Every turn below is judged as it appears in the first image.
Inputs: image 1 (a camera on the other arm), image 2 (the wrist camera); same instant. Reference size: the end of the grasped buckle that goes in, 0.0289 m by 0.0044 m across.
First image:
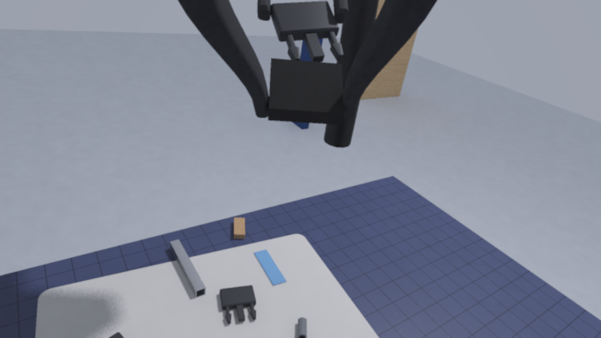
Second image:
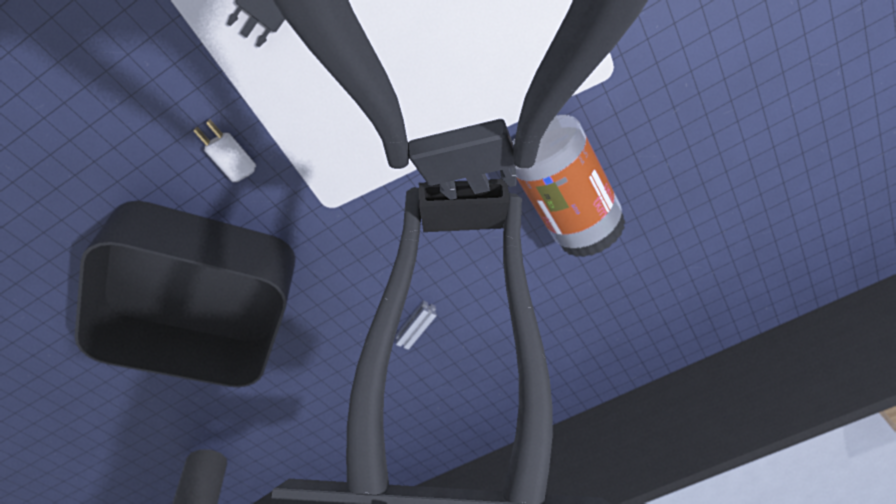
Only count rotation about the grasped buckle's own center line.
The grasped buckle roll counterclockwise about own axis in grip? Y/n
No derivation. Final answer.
no
